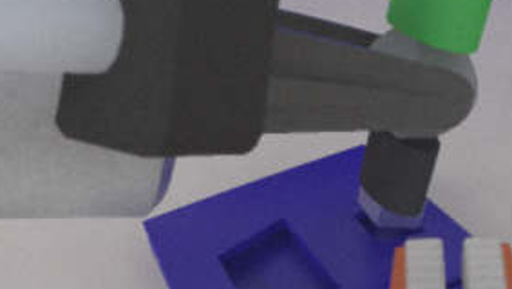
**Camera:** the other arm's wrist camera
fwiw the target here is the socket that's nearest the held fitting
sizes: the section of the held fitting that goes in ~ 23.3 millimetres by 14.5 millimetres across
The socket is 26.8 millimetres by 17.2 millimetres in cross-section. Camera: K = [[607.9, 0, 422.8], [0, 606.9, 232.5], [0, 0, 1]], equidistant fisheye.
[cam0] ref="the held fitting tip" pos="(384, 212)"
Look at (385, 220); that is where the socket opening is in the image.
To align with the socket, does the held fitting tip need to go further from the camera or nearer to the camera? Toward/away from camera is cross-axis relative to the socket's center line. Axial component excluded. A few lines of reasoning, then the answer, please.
Tip at (384, 212), socket at (385, 220)
Gap along the axis ≈ 6.3 mm
Pushed straight in, it lands at (385, 226)
Its miss has a component of 6.3 px nearer to the camera
Scale that way ≈ 1.71 px/mm
Offset = 6.3 / 1.71 = 3.7 mm
Answer: Further

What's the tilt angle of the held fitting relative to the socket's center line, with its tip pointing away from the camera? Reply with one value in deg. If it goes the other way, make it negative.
-5

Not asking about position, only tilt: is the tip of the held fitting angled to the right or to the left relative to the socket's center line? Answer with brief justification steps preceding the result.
Tip at (384, 212)
50 mm back along its center line: (418, 79)
If it were straight, that would be at (381, 81)
The difference has a component of 37.3 px to the right
At about 3.24 px/mm, that's 37.3 / 3.24 = 11.5 mm
Its upper end leans asin(11.5 / 50) = 13° that way, so its tip points to the left
Answer: Left

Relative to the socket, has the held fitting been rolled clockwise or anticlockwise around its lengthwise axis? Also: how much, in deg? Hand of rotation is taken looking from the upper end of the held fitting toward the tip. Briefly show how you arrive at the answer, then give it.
Across its tip, its midline runs from (367, 213) to (401, 211)
Matched to the socket, that would run from (368, 215) to (400, 210)
So it's rolled about 6° clockwise
Answer: Clockwise, 6°
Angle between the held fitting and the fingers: 85°
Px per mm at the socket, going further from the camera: 1.7
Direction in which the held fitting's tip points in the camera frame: [-0.24, 0.82, 0.52]
